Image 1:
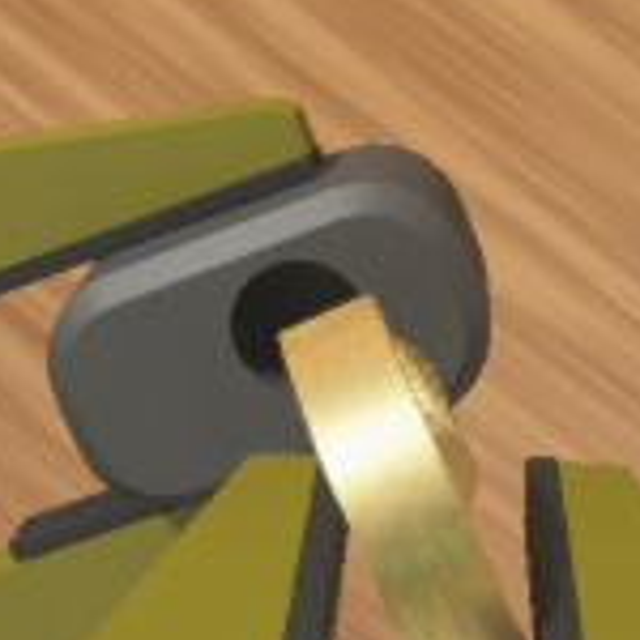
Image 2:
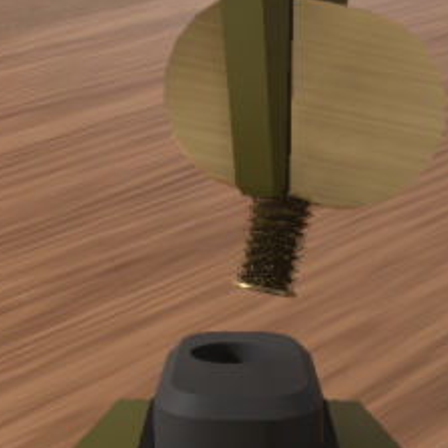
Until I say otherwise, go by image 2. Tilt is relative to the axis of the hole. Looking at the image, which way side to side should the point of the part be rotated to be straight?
Right
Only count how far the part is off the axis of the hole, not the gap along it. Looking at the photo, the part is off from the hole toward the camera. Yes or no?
No
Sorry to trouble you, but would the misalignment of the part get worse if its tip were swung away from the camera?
No
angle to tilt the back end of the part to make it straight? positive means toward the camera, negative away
+10°
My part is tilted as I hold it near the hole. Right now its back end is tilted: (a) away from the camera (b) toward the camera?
a
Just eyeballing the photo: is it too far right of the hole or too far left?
It's too far right.
